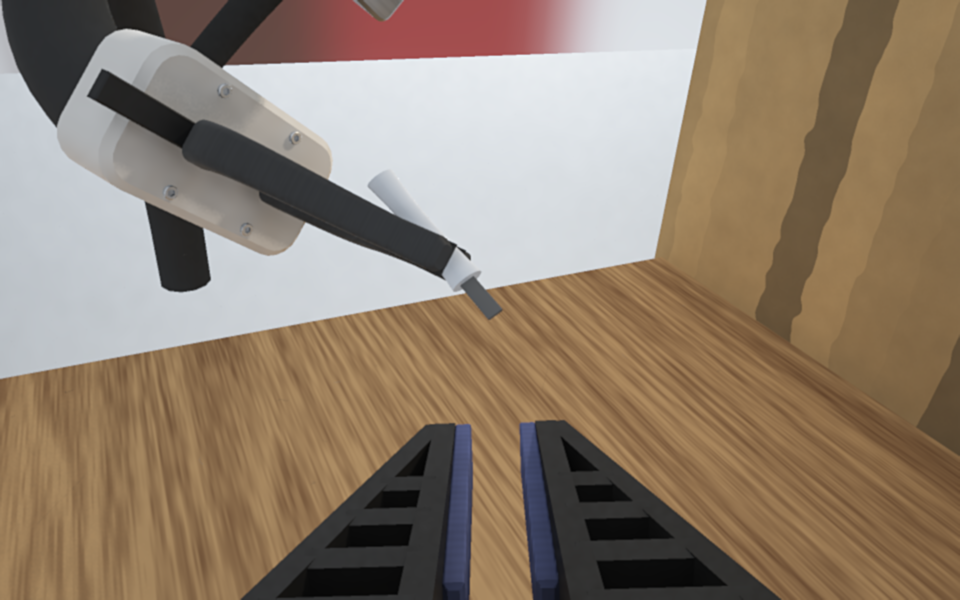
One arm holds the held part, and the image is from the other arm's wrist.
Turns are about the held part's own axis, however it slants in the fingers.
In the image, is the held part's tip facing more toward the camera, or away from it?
Toward

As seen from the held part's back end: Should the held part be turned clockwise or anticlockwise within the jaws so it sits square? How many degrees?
Clockwise, 19 degrees

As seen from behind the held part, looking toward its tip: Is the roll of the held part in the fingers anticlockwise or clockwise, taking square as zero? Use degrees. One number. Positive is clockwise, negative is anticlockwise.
-19
